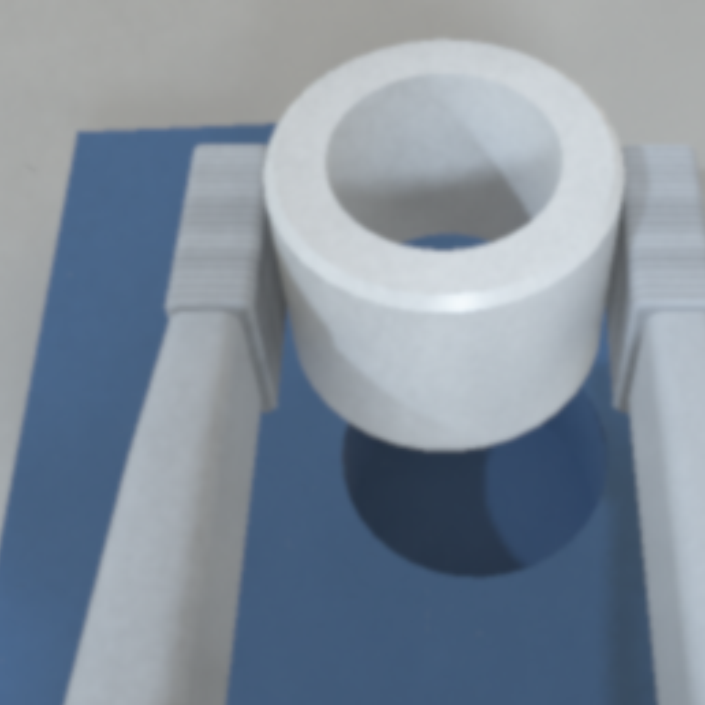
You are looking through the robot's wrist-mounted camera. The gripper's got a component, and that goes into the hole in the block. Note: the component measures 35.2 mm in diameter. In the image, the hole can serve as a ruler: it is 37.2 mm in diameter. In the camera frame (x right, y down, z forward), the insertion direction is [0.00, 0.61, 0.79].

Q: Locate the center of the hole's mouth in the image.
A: (474, 450)
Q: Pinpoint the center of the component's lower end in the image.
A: (447, 312)
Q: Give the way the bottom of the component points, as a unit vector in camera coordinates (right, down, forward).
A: [0.00, 0.61, 0.79]
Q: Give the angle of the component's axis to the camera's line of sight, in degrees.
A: 34.5
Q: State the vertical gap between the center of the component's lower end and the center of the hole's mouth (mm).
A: 37
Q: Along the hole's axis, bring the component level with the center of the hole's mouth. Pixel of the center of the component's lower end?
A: (450, 464)
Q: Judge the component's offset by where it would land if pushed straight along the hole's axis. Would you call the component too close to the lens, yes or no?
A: Yes
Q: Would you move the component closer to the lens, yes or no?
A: No
